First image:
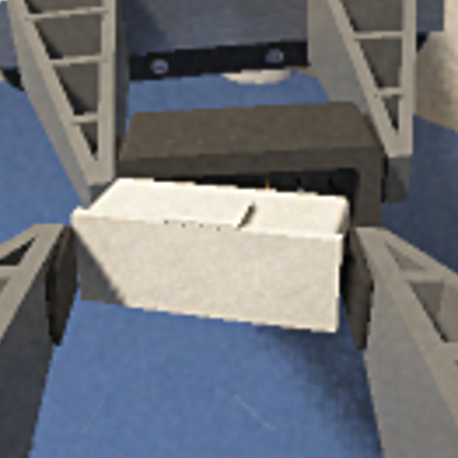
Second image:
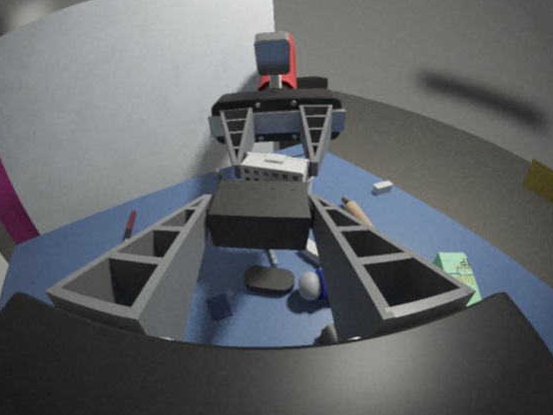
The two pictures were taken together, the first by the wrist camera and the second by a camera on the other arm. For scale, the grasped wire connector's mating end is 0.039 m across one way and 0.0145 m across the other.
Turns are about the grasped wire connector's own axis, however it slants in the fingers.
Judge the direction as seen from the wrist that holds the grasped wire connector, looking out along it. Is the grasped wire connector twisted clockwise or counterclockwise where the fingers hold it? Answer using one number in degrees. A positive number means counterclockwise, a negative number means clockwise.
+2
